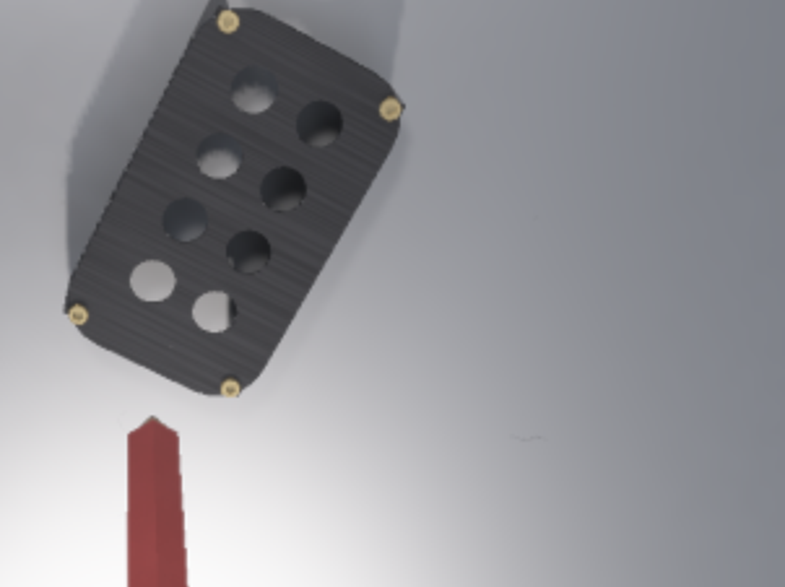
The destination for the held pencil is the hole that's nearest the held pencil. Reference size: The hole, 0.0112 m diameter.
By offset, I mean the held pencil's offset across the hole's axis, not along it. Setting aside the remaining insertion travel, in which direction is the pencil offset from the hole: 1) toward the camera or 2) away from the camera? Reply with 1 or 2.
1
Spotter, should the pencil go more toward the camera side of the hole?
No
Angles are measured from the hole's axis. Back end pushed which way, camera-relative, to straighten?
Away from the camera.
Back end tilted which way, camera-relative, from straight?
Toward the camera.
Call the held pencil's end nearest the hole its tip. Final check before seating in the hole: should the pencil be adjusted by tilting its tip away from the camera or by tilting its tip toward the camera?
It should be adjusted by tilting its tip 2° toward the camera.
